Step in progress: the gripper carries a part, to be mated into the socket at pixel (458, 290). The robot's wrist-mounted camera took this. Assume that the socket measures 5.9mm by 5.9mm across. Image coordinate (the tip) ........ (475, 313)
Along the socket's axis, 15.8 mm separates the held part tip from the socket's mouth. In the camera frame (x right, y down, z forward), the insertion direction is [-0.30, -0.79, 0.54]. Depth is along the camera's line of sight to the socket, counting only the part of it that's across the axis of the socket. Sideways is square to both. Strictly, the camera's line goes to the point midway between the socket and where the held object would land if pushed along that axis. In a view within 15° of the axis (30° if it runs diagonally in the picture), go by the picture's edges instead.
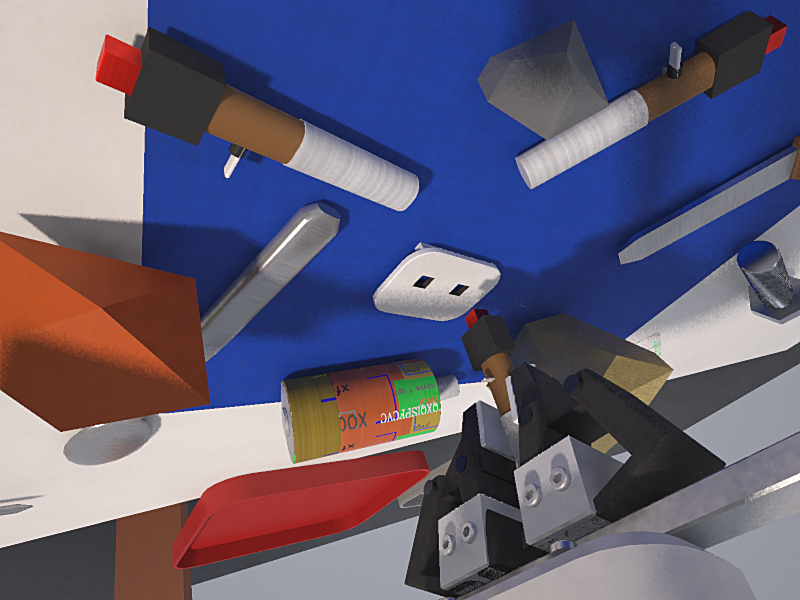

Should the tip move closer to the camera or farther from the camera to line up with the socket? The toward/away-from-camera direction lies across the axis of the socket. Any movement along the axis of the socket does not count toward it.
farther
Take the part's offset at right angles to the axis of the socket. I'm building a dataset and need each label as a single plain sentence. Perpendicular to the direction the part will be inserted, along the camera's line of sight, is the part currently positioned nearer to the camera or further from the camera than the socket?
It is positioned nearer to the camera.
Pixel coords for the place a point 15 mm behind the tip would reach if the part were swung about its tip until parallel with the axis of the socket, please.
(494, 352)
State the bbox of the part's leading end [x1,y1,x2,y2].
[464, 308, 486, 318]
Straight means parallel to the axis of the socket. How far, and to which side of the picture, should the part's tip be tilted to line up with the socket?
3° to the left
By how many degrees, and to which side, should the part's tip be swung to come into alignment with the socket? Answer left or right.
3 degrees, left
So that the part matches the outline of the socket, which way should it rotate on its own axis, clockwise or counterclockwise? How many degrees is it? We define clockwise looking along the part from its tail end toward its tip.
Unclear from this view: somewhere between 28° clockwise and 0°. A closer look or another angle would help.
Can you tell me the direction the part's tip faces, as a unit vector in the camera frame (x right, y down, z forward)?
[-0.25, -0.82, 0.51]
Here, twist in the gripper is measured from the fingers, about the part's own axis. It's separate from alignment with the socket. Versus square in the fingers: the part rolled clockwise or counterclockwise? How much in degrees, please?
Can't tell exactly from this view: probably between 4° counterclockwise and 32° counterclockwise. A closer look or another angle would help.
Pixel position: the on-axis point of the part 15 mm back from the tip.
(491, 353)
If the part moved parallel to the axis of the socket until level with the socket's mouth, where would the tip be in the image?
(458, 276)
